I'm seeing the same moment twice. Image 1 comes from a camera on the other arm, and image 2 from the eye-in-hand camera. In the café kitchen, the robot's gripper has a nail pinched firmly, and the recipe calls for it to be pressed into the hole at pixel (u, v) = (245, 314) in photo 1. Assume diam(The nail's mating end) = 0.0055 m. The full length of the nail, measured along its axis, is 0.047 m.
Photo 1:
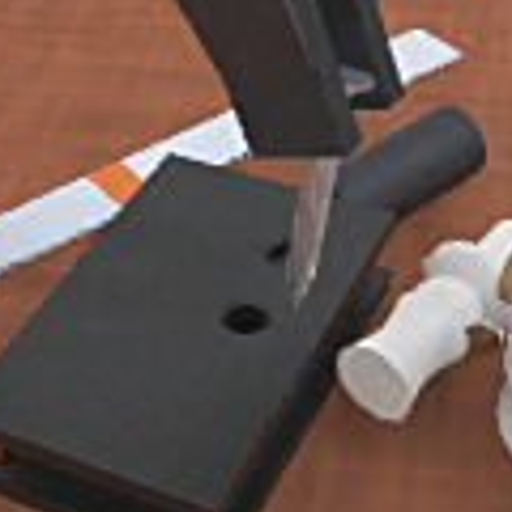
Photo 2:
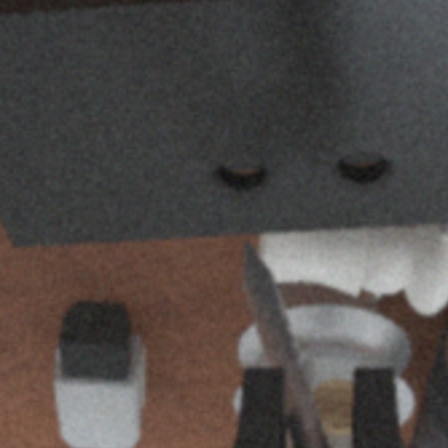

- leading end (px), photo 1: [292, 310]
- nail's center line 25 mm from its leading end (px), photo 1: [316, 189]
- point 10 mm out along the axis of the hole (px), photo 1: [244, 275]
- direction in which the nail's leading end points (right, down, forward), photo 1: [-0.17, 0.90, 0.40]
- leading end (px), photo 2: [246, 242]
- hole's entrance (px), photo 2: [241, 180]
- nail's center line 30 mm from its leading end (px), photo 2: [293, 388]
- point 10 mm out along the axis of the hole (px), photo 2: [238, 226]
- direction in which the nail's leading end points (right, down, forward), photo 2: [-0.30, -0.79, 0.54]
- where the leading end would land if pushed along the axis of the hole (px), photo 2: [247, 217]
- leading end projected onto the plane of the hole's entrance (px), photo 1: [292, 331]

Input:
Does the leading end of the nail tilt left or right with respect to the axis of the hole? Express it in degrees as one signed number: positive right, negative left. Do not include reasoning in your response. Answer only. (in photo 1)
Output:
-10

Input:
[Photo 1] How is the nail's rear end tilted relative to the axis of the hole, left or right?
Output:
right

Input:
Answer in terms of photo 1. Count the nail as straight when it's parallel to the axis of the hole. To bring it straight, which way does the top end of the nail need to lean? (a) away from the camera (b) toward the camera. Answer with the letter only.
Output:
b

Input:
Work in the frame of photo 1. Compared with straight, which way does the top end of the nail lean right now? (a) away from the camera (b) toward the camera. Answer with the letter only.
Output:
a

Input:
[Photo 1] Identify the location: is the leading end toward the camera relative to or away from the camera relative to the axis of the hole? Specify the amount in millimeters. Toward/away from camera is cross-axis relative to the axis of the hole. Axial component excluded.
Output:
toward, 4.7 mm

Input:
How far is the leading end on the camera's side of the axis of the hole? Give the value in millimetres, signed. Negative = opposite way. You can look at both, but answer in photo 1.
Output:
4.7

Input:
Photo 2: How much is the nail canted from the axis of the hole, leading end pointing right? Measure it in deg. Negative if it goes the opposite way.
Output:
-17

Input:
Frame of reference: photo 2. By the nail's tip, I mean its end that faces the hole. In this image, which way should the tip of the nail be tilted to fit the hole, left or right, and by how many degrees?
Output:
Right, 17 degrees

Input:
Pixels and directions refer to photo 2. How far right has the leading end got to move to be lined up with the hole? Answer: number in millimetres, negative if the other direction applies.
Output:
-1.4

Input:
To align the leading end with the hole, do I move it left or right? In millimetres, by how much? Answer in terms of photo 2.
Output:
left, 1.4 mm
